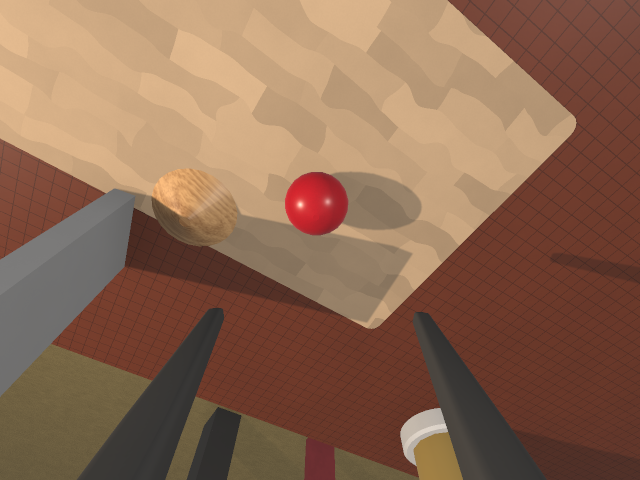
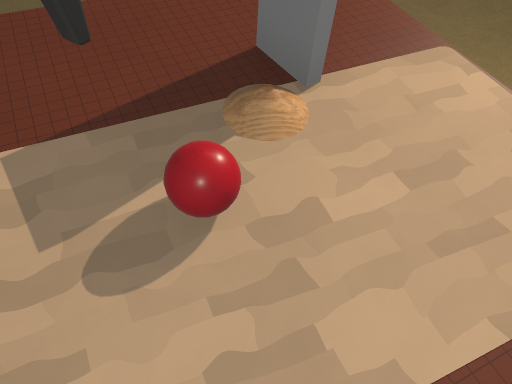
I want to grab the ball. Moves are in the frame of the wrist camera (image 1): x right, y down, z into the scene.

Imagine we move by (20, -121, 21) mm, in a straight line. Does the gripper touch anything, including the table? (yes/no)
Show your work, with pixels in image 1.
Path of the gripper's tip: (318, 315) to (360, 48)
Height above the table: 123 mm to 45 mm
Nothing is in the way.
Answer: no
